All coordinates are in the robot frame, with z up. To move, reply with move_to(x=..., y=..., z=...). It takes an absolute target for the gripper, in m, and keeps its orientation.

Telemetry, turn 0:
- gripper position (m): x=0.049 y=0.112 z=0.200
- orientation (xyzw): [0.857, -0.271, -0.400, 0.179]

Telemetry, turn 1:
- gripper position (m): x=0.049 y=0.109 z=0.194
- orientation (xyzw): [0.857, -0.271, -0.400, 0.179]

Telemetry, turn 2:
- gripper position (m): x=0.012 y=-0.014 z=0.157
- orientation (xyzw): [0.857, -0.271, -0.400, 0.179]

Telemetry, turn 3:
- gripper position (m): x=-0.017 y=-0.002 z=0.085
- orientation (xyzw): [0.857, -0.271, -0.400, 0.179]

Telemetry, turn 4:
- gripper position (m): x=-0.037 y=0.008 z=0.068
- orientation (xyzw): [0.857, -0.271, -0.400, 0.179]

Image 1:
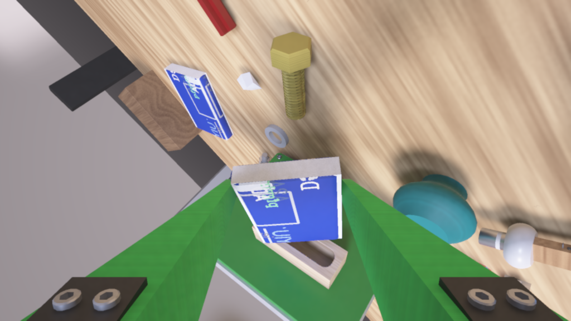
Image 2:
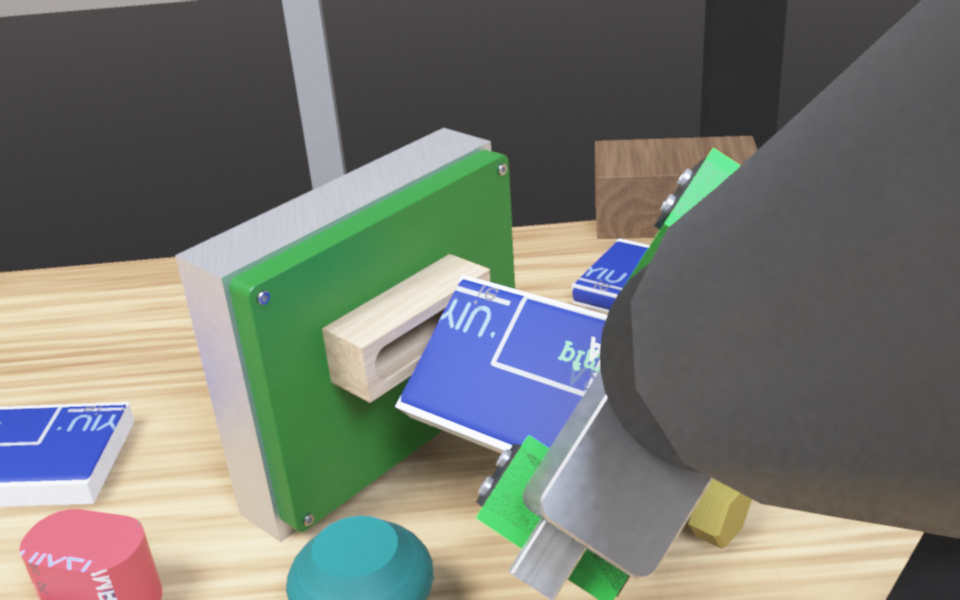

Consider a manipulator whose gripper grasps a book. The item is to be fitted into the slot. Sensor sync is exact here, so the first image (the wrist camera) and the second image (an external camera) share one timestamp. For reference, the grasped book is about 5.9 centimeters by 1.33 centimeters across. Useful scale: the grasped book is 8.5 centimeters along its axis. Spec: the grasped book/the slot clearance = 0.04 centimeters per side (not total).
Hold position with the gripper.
move_to(x=-0.037, y=0.008, z=0.068)
